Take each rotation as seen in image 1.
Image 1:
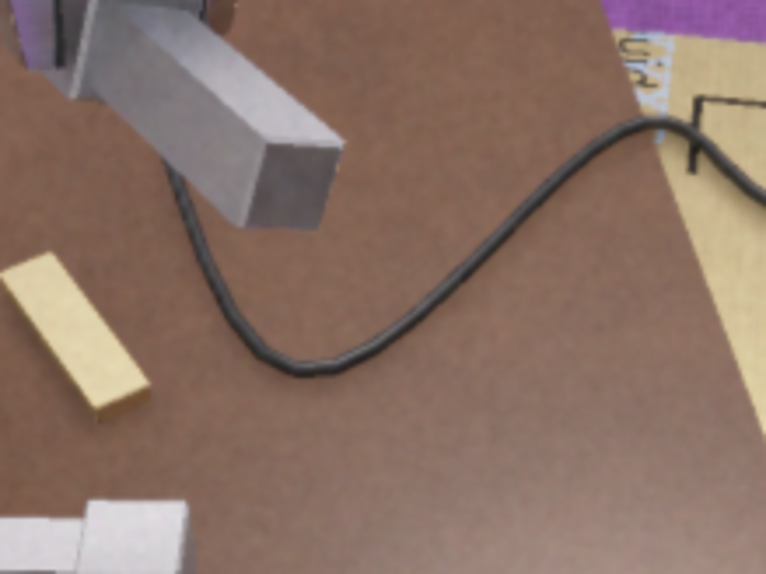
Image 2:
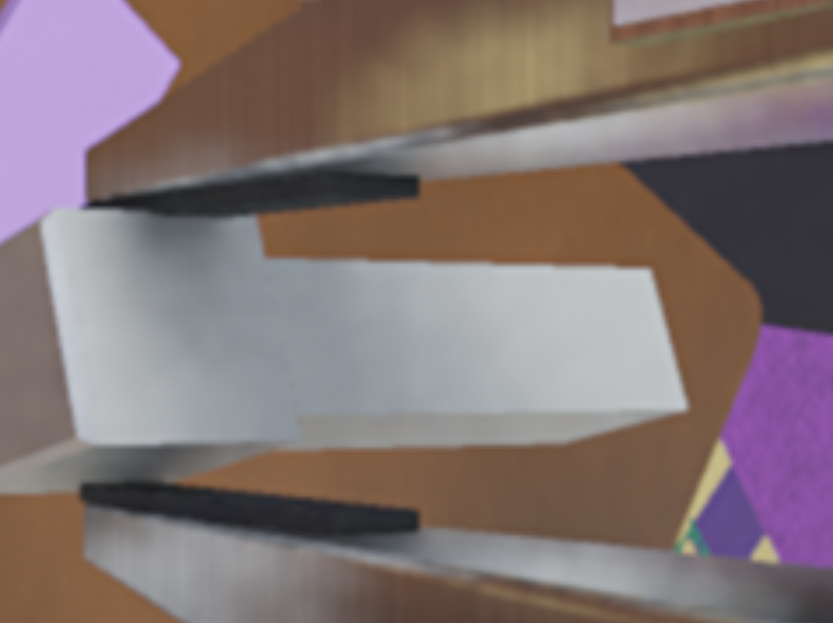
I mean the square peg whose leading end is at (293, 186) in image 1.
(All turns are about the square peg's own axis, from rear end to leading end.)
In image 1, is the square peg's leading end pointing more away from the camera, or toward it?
toward
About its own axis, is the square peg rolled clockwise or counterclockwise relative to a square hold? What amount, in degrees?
clockwise, 16°
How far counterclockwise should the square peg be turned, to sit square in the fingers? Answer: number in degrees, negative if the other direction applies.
16
